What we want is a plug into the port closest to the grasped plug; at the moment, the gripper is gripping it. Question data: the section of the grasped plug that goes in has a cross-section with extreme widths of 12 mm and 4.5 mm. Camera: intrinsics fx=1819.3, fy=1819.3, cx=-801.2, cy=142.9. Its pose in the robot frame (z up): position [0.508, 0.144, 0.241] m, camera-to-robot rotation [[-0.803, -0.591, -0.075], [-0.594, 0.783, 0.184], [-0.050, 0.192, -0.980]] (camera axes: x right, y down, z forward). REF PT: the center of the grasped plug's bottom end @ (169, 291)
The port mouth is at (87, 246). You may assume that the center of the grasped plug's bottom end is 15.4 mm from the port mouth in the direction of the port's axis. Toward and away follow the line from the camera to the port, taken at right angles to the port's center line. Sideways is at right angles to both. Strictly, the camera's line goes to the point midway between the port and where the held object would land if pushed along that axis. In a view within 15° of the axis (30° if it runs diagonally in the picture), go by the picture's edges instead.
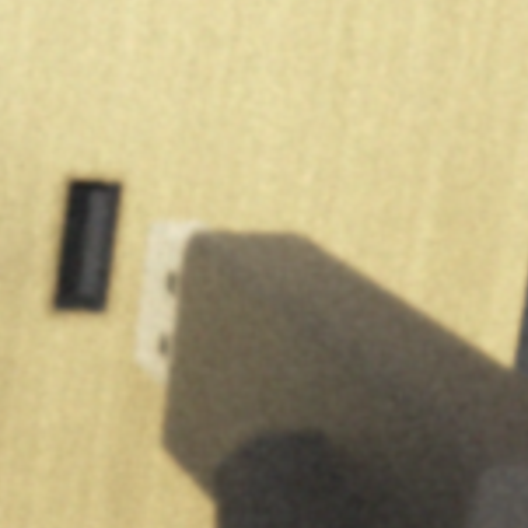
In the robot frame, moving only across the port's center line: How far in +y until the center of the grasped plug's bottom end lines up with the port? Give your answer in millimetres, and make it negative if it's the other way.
+0.2
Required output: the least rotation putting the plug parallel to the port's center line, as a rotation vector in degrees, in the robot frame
[5, -2, 0]
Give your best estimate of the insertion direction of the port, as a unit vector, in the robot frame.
[0.00, 0.00, -1.00]
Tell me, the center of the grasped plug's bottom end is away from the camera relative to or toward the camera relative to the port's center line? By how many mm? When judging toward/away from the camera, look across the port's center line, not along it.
0.1 mm away
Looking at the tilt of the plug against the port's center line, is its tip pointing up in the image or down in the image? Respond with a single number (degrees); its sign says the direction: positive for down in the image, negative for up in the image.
-5.0
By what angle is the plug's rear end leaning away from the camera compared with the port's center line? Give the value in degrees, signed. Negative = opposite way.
-2.5
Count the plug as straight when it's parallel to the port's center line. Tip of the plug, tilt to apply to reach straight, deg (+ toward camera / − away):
2.5°
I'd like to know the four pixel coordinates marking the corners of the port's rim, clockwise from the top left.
(67, 177), (124, 179), (107, 314), (50, 312)
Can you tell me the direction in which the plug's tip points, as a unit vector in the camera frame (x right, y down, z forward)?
[0.13, -0.24, 0.96]
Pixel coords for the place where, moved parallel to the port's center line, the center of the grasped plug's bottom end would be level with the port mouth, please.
(89, 245)
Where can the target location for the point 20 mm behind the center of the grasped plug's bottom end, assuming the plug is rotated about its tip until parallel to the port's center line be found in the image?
(302, 367)
